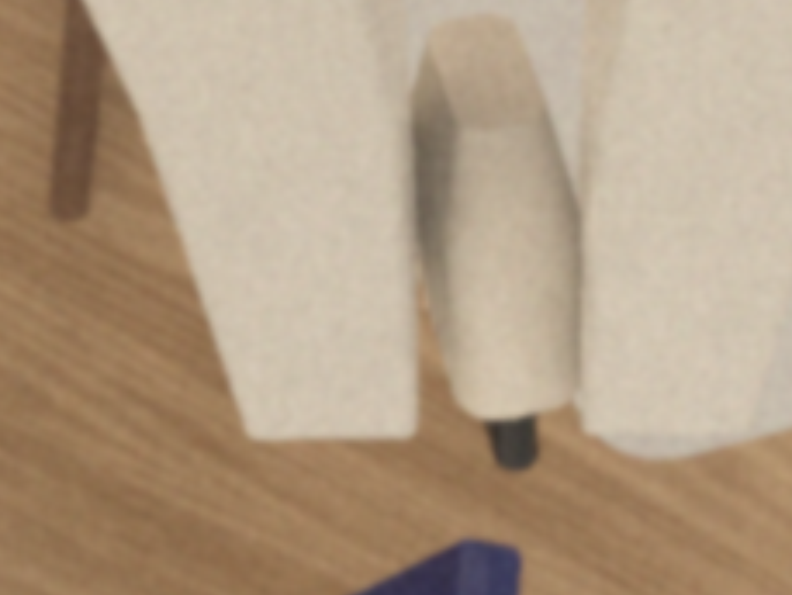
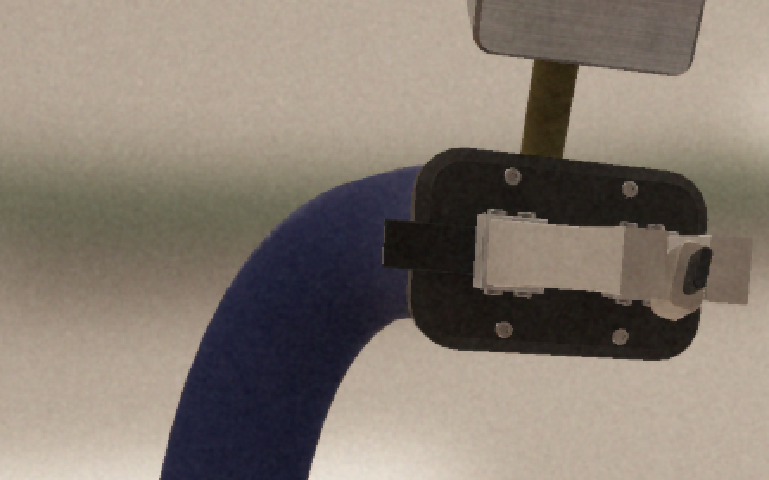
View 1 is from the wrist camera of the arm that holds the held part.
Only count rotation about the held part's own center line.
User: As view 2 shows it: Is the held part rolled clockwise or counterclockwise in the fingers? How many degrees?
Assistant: Clockwise, 13°
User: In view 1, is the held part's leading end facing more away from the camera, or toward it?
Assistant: Away
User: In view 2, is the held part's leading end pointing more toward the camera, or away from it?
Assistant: Toward
